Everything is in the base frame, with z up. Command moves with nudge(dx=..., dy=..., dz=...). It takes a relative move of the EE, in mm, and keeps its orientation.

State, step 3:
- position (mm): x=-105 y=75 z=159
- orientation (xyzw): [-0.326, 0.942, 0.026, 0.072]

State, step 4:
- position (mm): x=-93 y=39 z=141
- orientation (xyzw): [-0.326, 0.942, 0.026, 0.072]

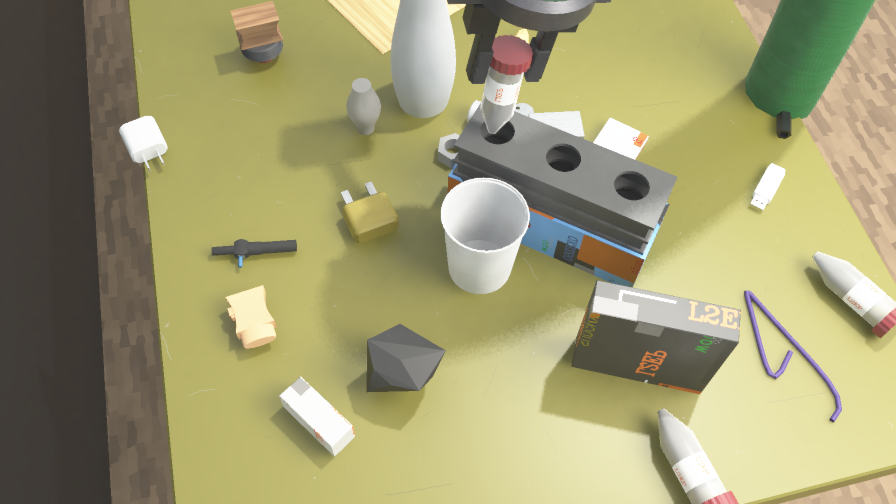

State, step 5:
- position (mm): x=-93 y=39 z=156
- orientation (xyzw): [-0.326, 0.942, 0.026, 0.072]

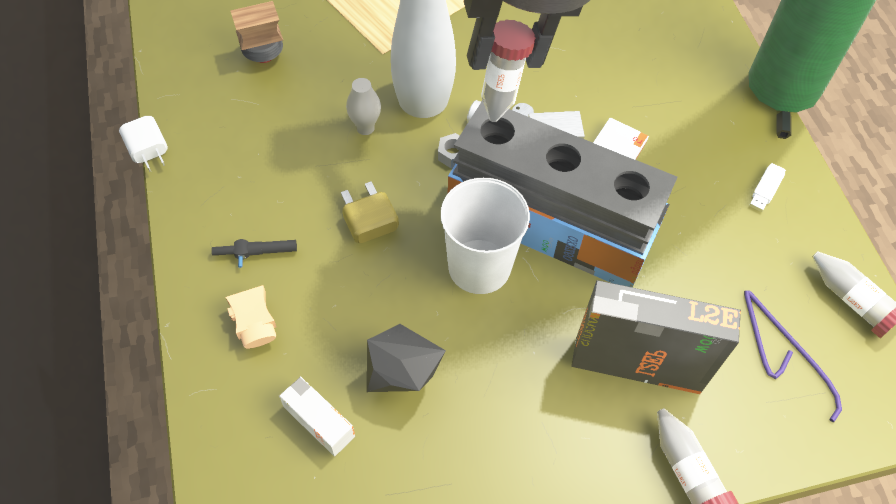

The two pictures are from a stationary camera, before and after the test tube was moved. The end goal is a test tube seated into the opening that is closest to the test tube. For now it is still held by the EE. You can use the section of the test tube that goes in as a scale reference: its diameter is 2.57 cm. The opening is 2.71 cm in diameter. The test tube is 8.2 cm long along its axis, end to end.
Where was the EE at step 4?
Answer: x=-93 y=39 z=141
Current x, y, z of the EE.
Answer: x=-93 y=39 z=156
